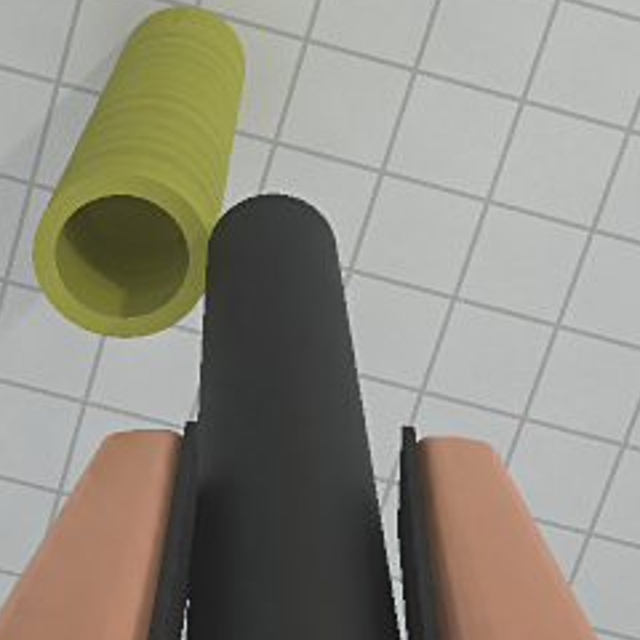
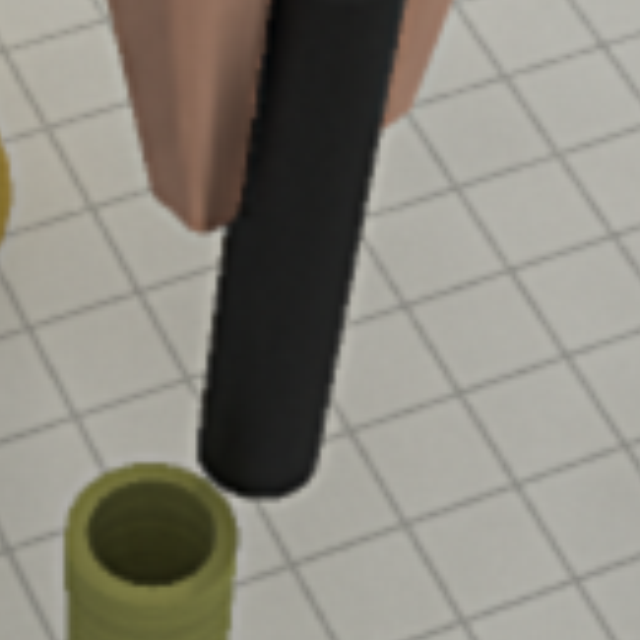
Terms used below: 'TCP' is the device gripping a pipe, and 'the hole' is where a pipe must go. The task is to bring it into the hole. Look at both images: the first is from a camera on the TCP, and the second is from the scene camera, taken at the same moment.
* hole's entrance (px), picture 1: (122, 257)
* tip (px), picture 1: (272, 254)
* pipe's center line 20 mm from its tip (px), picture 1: (278, 384)
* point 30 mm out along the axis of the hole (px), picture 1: (50, 477)
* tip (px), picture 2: (257, 451)
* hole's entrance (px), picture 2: (151, 532)
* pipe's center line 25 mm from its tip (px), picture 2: (287, 263)
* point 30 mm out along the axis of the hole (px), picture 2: (160, 320)
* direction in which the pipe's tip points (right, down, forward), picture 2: [-0.07, 0.55, 0.83]
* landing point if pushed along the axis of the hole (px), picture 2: (257, 455)
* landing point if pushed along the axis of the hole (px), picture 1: (272, 251)

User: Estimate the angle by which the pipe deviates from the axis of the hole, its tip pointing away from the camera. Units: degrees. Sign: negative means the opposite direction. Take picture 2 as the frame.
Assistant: -3

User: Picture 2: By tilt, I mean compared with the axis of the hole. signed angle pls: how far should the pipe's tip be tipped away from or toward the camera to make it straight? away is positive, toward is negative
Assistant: +3°

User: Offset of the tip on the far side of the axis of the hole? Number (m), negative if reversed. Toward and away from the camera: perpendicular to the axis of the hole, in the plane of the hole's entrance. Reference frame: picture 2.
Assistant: 0.0095

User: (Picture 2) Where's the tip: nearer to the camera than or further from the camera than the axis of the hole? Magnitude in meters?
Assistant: 0.0095 m further

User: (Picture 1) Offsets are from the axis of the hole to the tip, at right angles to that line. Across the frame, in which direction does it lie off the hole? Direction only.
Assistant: right
